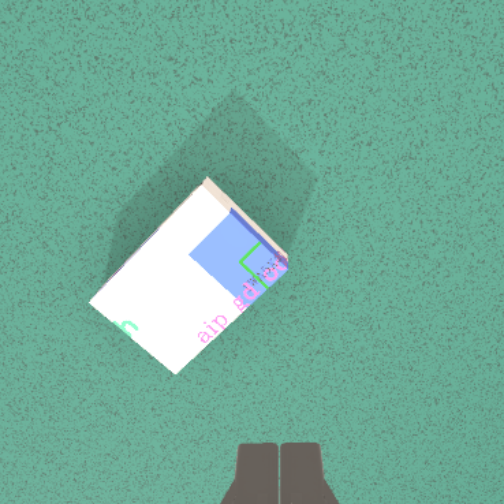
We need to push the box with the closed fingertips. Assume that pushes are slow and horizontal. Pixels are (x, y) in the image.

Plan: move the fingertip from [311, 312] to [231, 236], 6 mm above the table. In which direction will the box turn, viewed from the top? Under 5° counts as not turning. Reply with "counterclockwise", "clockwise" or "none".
counterclockwise
